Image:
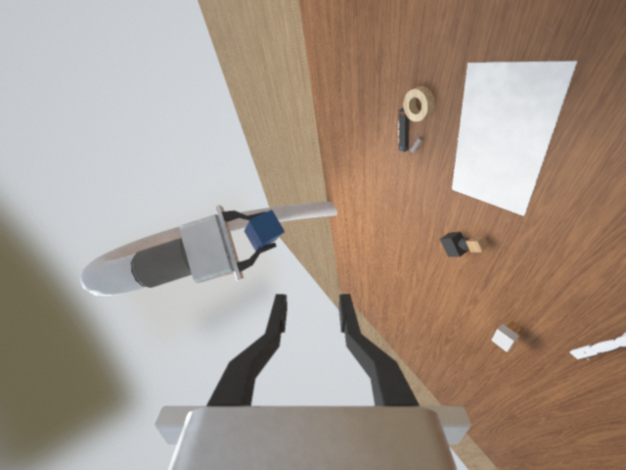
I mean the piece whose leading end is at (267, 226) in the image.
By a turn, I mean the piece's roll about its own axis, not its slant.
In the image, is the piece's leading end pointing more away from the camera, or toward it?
toward
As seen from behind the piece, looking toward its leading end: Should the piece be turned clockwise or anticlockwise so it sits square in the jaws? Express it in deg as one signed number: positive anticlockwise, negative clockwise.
13
